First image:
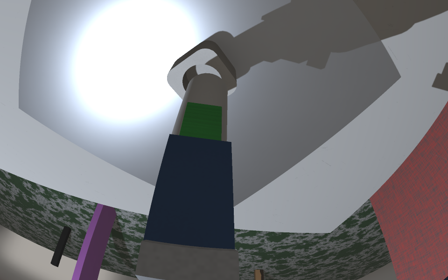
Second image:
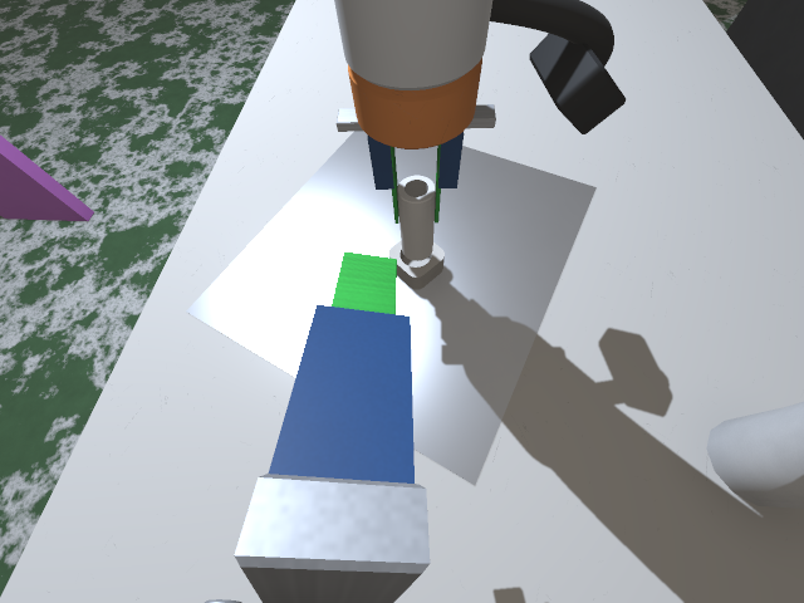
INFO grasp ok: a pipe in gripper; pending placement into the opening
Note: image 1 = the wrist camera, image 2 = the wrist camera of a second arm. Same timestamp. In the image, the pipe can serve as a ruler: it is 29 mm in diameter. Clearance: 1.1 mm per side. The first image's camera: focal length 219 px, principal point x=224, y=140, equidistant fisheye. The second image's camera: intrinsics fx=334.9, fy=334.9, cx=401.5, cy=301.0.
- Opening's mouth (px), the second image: x=415, y=254
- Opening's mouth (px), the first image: x=202, y=82
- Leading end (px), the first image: x=207, y=91
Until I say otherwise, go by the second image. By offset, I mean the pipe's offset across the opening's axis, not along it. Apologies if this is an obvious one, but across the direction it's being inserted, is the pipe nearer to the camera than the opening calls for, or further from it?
nearer
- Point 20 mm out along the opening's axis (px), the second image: x=415, y=241
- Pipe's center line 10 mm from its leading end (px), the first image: x=205, y=98
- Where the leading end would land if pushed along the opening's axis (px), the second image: x=417, y=258
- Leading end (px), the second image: x=417, y=248
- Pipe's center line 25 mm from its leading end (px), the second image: x=417, y=230
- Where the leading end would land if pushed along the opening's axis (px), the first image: x=209, y=81
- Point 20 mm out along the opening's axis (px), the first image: x=199, y=95
